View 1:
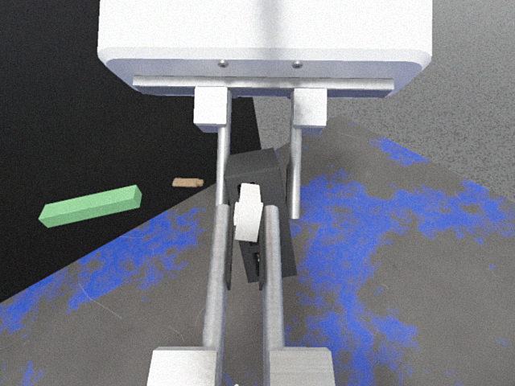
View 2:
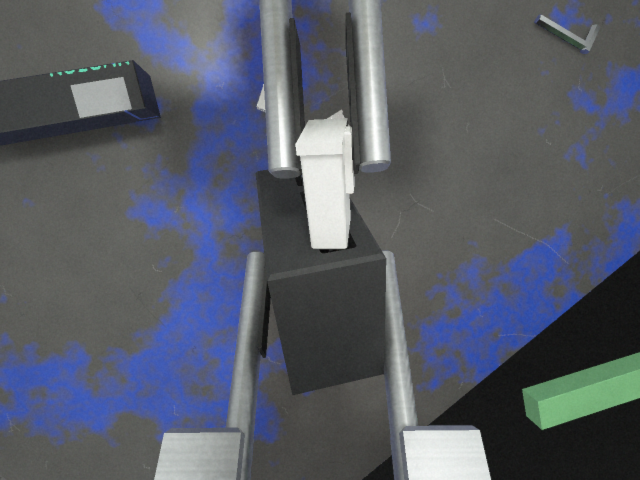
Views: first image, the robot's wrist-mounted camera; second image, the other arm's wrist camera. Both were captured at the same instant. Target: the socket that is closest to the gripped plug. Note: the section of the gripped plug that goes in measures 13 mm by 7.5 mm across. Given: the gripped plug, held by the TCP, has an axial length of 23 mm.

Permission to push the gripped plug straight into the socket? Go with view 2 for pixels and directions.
No. Turn the gripped plug 19 deg counterclockwise, as seen from its tail end. Then guide it straight in.
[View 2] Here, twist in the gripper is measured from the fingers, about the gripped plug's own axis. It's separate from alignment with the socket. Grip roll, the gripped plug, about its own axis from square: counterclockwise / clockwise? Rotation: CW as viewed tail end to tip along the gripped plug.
Clockwise
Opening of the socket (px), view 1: (248, 197)
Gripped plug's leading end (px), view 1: (248, 198)
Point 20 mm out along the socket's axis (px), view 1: (248, 218)
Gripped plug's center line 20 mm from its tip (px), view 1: (248, 219)
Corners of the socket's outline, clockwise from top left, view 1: (236, 185), (254, 181), (260, 210), (242, 213)
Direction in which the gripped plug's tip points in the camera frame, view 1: [-0.03, -0.35, 0.94]
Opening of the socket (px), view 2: (332, 233)
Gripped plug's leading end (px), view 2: (332, 232)
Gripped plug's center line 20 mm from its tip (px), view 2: (324, 144)
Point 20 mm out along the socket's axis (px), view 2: (325, 146)
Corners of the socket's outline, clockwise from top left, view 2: (309, 222), (341, 216), (357, 247), (320, 254)
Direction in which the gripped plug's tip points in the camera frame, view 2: [0.08, 0.83, 0.55]
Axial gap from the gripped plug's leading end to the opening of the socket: 0.000 m
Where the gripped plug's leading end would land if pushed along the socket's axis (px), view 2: (332, 233)
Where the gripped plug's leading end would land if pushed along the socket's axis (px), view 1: (248, 197)
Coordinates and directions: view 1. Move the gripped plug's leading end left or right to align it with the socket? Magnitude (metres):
0.000 m
